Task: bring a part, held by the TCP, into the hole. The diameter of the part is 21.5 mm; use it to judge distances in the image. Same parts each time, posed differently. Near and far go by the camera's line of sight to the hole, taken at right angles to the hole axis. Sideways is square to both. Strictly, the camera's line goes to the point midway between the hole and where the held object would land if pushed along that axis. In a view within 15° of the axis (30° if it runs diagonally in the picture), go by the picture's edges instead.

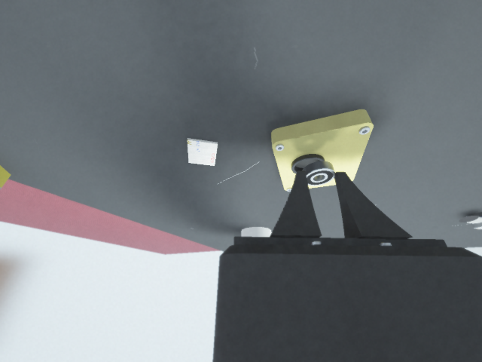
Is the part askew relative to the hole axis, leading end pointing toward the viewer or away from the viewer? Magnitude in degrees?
away, 2.4 degrees

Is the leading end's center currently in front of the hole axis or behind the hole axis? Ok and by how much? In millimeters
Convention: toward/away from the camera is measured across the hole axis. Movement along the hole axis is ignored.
in front, 14 mm

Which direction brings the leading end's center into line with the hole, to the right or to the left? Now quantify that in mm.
left, 6 mm

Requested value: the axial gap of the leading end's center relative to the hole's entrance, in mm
13 mm

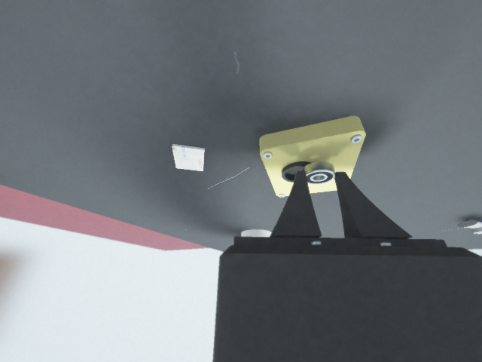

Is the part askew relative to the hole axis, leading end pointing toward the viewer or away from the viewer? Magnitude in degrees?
toward, 1.1 degrees

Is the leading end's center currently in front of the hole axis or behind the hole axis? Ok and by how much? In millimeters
in front, 8 mm

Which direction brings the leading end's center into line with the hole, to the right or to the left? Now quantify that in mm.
left, 14 mm

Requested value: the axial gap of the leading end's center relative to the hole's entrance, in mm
3 mm

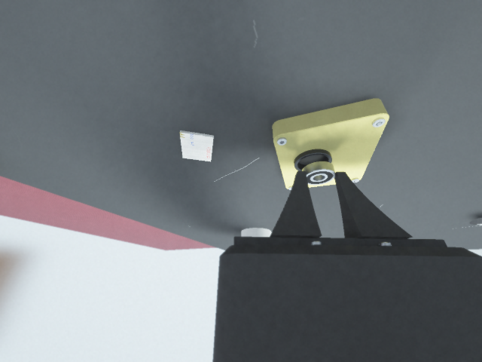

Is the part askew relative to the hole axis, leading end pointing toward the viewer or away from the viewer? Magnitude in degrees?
away, 0.3 degrees

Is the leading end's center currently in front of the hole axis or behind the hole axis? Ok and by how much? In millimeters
in front, 2 mm

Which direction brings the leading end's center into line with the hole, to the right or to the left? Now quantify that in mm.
left, 2 mm

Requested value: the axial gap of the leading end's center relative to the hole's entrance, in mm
7 mm

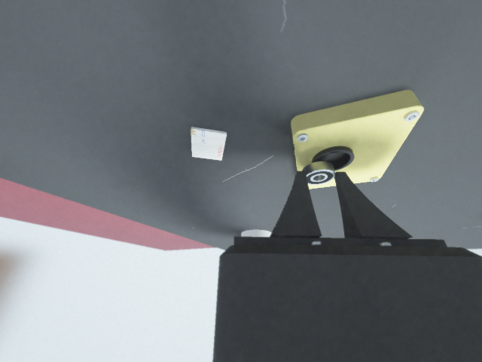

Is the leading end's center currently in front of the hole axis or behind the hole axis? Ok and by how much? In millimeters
behind, 1 mm

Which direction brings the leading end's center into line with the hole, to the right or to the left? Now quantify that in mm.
right, 11 mm

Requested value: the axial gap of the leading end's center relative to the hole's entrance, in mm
3 mm

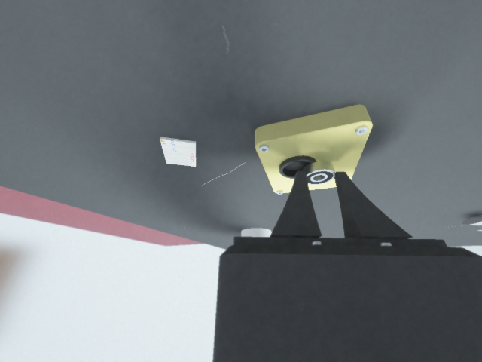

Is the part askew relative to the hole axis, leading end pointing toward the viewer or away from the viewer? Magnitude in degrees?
away, 1.2 degrees

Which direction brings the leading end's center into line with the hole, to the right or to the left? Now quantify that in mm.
left, 13 mm

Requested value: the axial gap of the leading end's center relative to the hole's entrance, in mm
0 mm

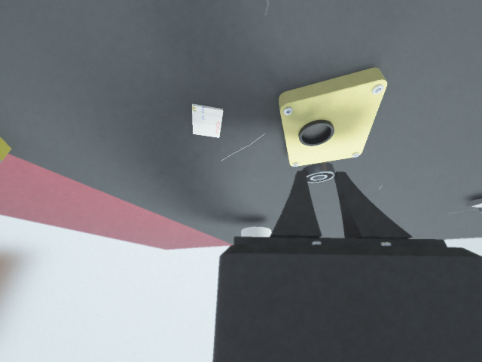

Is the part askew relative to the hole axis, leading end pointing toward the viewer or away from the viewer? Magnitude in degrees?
toward, 9.3 degrees

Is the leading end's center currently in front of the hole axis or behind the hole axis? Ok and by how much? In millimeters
in front, 2 mm

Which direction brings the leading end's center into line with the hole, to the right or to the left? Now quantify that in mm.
right, 5 mm

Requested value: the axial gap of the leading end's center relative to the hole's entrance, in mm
32 mm

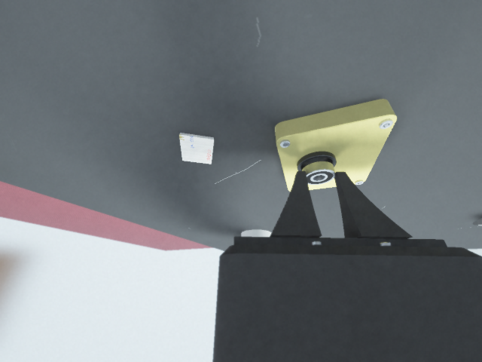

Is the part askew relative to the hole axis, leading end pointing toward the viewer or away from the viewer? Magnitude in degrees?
0.0 degrees

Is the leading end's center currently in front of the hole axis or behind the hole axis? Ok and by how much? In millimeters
0 mm

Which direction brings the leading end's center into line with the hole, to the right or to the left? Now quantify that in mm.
0 mm

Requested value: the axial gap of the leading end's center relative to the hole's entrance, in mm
3 mm

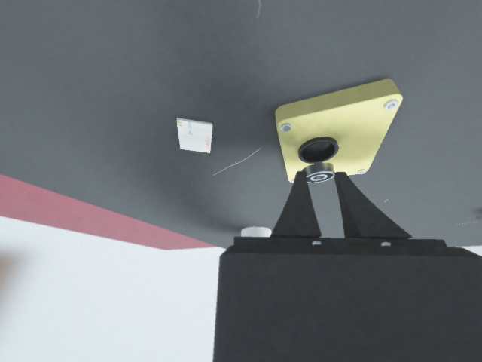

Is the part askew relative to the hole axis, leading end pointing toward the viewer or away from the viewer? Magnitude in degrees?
toward, 8.6 degrees

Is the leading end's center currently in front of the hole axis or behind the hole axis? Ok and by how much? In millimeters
behind, 7 mm

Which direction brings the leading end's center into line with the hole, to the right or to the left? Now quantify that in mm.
right, 3 mm

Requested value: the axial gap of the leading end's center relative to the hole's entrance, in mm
9 mm
